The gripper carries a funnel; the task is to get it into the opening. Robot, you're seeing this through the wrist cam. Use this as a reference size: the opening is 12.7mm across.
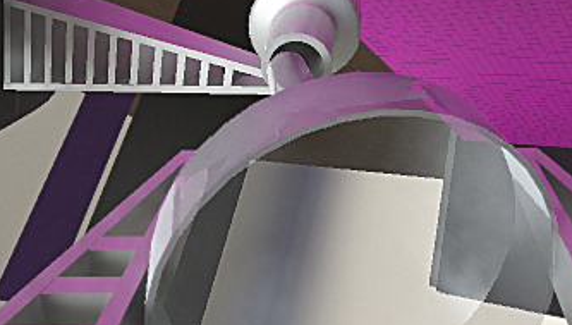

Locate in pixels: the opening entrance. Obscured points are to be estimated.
[296, 66]
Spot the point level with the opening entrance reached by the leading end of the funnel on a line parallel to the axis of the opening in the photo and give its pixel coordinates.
[287, 66]
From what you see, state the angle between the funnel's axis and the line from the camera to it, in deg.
25
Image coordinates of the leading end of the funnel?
[286, 69]
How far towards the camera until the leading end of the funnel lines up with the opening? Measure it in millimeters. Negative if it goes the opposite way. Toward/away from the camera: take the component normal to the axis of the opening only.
0.5
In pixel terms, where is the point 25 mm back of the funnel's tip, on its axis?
[305, 124]
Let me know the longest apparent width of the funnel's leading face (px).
40
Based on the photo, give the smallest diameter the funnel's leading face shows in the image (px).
35
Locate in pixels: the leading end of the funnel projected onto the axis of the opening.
[295, 69]
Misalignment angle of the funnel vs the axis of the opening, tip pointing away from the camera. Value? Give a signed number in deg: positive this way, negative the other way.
4
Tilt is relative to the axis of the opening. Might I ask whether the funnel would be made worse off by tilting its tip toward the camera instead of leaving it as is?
No
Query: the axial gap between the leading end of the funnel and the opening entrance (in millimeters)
1.8
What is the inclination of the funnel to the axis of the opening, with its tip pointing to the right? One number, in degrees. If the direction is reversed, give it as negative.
-14
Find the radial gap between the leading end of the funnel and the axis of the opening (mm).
2.0
